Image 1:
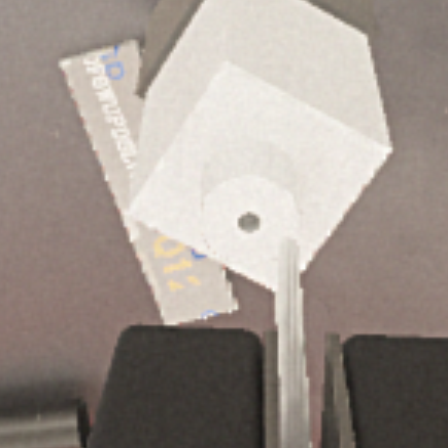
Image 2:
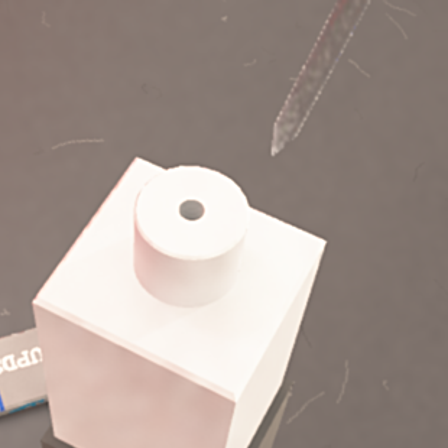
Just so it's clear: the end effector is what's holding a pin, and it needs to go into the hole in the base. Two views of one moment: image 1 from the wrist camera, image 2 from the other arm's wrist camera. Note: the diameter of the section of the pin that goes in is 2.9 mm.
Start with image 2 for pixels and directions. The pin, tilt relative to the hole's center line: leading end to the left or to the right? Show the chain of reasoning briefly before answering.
Leading end at [273, 153]
20 mm back along its center line: [342, 22]
If it were straight, that would be at [300, 20]
The difference has a component of 42.6 px to the right
At about 10.06 px/mm, that's 42.6 / 10.06 = 4.2 mm
Its back end leans asin(4.2 / 20) = 12° that way, so its leading end points to the left
Answer: left
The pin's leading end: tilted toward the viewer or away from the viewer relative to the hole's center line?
toward
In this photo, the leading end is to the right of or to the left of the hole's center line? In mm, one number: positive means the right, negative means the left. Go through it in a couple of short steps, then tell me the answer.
Leading end at [273, 153], hole at [191, 210]
Gap along the axis ≈ 17.2 mm
Pushed straight in, it lands at [255, 239]
Its miss has a component of 67.6 px to the right
Scale that way ≈ 7.43 px/mm
Offset = 67.6 / 7.43 = 9.1 mm
Answer: +9.1
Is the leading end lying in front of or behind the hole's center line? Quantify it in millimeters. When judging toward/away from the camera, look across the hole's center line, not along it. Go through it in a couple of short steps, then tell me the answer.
Image 2: leading end at [273, 153], hole at [191, 210]
Image 1: leading end at [286, 236], hole at [249, 222]
Let g be the gap along the axis, d the offset away from image 2's camera, and s the offset to the right in image 2
s ≈ 9.1 mm
In image 2 it looks 7.4 mm out along the axis: 0.61 g + 0.79 d - 0.05 s = 7.4
In image 1 it looks 5.0 mm across the axis (right is positive): -0.98 d + 0.19 s = 5.0
Solving: g = 17.2 mm, d = -3.3 mm
Answer: 3.3 mm in front
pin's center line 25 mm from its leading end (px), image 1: [289, 308]
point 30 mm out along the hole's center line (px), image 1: [249, 343]
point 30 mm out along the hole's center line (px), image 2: [208, 40]
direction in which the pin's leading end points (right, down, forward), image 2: [-0.25, 0.49, 0.83]
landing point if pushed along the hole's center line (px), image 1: [283, 175]
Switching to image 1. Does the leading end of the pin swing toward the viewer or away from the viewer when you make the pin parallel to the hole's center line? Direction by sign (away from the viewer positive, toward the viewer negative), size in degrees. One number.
-13
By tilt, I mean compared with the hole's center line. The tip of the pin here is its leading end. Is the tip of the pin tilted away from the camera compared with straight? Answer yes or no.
yes
